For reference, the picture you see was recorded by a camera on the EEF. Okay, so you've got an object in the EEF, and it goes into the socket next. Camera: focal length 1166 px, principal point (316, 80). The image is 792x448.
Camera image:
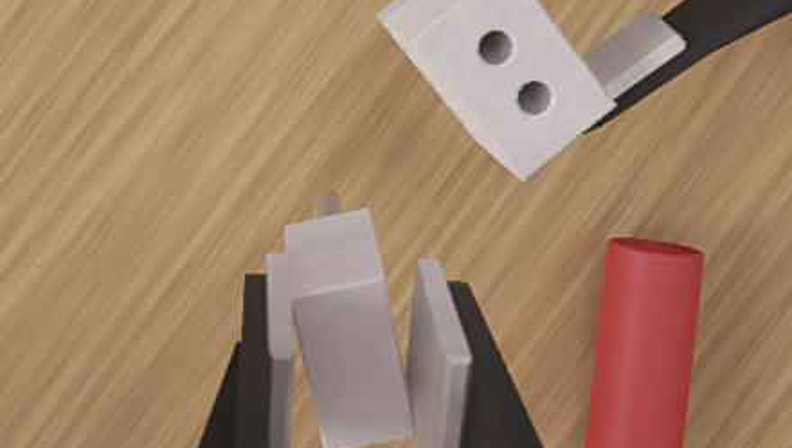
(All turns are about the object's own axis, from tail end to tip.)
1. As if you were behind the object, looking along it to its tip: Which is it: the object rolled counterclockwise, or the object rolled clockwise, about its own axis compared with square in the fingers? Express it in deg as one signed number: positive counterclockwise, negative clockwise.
15

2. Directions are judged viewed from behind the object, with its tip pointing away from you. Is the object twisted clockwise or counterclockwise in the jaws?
Counterclockwise

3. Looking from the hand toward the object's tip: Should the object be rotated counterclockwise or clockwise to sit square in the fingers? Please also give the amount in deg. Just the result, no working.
Clockwise, 15°
